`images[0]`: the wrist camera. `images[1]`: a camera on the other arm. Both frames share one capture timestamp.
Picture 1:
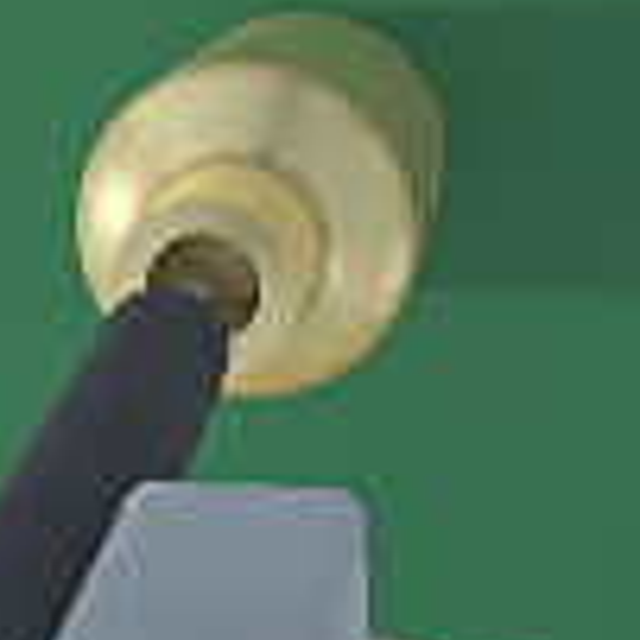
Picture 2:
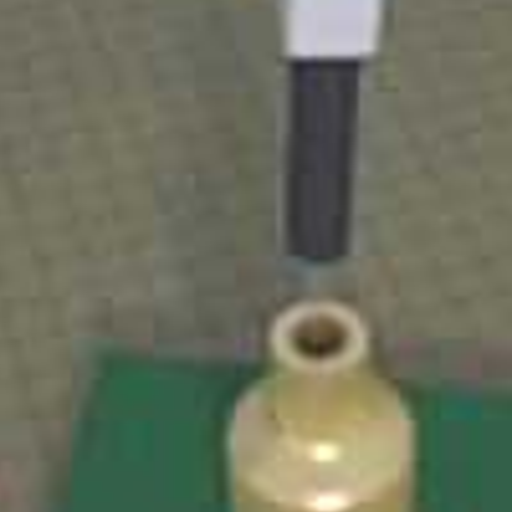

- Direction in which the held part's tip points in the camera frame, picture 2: [-0.01, 0.72, 0.69]
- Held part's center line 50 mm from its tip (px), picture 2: x=323, y=106
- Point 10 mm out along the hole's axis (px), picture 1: x=185, y=312

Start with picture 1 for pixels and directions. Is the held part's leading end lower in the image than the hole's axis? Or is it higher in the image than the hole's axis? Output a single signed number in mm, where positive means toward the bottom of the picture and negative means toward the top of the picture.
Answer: -1
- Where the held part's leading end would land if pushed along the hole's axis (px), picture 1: x=202, y=280
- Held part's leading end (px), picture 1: x=195, y=290

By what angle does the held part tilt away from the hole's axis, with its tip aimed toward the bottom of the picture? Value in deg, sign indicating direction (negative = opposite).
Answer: -2
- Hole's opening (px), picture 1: x=203, y=289

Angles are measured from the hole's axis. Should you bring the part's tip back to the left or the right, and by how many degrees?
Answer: The right, 2°

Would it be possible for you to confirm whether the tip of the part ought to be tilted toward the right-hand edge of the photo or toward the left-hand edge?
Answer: It ought to be tilted toward the right-hand edge.
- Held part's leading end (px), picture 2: x=314, y=321
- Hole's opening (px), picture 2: x=319, y=337
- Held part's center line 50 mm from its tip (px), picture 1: x=104, y=470
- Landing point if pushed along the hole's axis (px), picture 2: x=314, y=337
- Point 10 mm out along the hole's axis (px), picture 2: x=319, y=300

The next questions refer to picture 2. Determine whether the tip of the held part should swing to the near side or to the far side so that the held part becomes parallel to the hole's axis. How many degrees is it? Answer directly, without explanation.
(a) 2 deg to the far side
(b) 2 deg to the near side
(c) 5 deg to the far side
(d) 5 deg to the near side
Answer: a

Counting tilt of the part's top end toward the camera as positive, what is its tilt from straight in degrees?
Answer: -2°
